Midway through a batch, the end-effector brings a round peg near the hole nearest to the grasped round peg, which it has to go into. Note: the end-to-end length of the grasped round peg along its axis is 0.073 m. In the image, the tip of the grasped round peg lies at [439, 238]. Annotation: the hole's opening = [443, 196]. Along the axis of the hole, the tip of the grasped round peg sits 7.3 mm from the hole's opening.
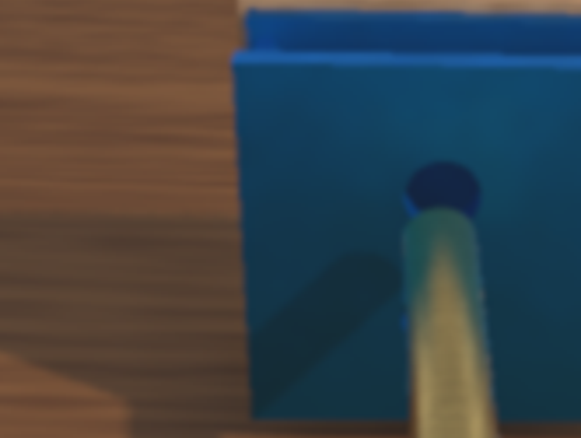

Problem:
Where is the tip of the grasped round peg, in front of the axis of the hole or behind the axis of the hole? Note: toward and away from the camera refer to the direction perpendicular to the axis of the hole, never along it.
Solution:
Behind
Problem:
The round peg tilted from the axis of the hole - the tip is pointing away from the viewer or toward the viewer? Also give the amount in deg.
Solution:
Toward, 9 degrees
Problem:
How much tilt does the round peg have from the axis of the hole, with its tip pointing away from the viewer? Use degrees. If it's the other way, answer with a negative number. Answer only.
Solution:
-9
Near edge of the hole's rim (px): [440, 161]
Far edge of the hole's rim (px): [445, 231]
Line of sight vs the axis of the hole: 24 degrees
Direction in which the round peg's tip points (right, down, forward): [-0.03, -0.66, 0.75]
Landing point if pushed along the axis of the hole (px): [437, 219]
